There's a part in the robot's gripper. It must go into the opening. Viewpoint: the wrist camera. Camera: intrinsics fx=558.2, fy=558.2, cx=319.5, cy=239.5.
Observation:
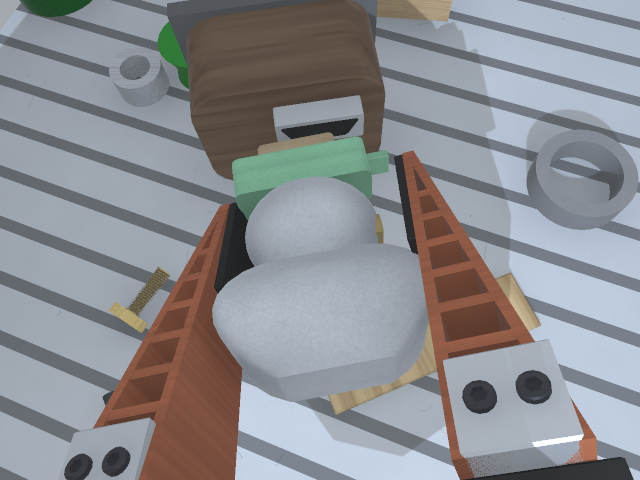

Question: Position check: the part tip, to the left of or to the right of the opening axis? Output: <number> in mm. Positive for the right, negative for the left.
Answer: -8.2

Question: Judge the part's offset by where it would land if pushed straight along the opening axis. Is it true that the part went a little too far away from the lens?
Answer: Yes

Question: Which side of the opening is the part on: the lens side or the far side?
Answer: the far side

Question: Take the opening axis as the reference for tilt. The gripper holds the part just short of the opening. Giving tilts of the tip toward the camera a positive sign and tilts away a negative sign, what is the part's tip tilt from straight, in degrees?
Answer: -8.5°

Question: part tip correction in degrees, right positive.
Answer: 2.1

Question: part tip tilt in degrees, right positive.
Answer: -2.1

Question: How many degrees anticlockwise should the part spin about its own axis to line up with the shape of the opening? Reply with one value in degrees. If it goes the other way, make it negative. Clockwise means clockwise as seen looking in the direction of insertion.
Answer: -1.5

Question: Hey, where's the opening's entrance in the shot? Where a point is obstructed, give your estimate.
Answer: (320, 131)

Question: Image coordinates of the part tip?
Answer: (296, 146)

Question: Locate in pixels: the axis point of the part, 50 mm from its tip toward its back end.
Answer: (322, 286)

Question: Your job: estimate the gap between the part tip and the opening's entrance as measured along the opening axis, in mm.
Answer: 2.7 mm

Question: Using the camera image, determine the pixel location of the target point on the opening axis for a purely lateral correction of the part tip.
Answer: (321, 138)

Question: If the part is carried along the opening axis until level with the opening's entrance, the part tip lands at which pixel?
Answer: (295, 139)
